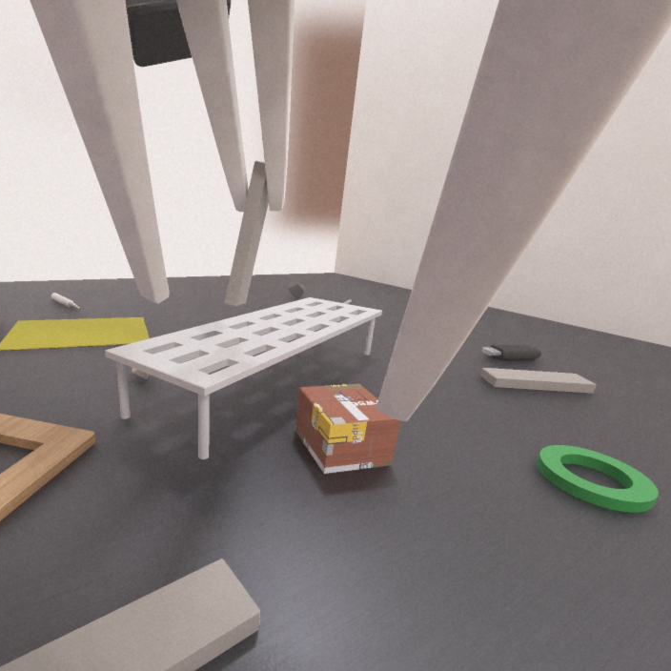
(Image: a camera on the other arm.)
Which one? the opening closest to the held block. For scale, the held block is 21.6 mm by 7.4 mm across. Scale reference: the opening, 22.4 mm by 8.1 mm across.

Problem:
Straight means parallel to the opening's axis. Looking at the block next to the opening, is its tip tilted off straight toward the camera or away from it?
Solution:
Its tip is tilted off toward the camera.
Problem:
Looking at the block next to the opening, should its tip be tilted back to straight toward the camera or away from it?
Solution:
Its tip should be tilted back away from the camera.
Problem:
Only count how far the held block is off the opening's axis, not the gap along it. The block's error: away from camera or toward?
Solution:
Away from the camera.
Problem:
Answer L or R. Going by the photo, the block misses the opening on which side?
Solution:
R
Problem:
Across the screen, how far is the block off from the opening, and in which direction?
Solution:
0.9 mm to the right
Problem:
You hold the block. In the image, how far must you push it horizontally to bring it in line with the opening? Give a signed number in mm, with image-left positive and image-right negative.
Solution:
+0.9 mm
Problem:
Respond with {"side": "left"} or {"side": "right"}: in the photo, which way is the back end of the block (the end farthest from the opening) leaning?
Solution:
{"side": "right"}
